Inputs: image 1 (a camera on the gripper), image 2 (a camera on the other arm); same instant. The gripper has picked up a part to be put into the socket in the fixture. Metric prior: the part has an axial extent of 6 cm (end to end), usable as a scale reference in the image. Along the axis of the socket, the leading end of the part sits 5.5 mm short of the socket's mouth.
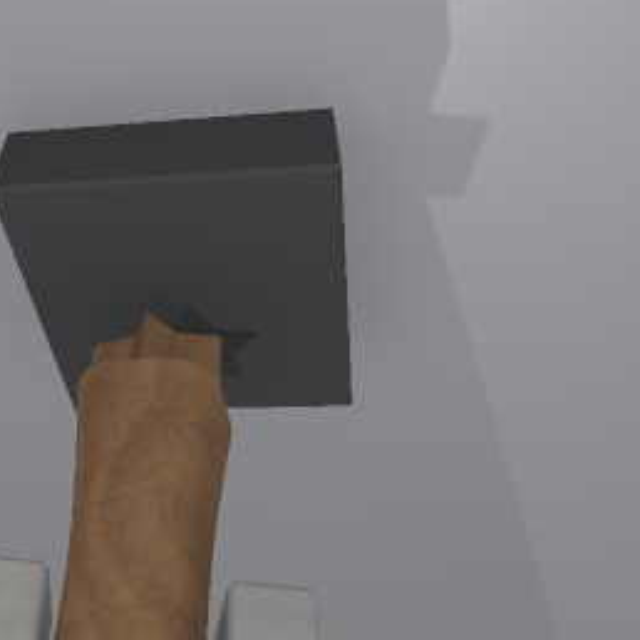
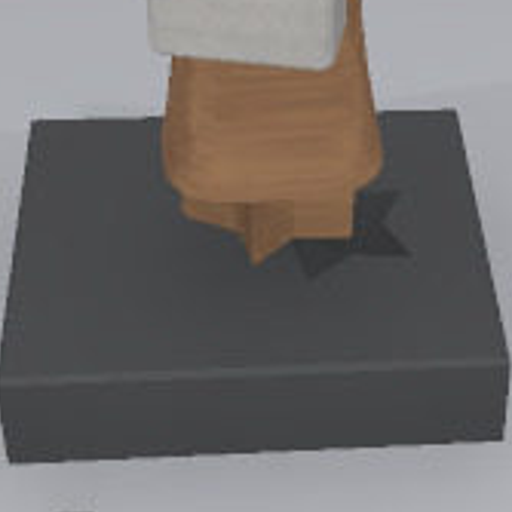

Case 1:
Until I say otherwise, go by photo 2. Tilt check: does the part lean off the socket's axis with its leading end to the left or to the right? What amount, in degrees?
0 degrees
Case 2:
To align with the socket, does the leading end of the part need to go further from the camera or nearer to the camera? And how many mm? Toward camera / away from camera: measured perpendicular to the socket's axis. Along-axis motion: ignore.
Further, 4 mm
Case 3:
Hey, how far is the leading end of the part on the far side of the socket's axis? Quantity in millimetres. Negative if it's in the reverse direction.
-4
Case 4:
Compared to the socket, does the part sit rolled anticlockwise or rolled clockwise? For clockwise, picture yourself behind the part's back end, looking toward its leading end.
Anticlockwise
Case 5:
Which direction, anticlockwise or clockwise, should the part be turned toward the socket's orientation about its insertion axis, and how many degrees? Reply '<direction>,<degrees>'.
clockwise,3
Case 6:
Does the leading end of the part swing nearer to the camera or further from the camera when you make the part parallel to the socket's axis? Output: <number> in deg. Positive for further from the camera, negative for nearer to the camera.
0
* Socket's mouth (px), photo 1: (197, 348)
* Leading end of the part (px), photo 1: (161, 352)
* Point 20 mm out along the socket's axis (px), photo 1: (190, 472)
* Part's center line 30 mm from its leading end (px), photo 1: (139, 573)
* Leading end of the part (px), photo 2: (273, 211)
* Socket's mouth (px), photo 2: (332, 224)
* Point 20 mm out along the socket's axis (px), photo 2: (333, 82)
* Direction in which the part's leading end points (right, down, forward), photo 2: [-0.04, 0.76, 0.64]
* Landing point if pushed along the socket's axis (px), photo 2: (274, 249)
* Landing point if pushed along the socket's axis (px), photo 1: (164, 321)
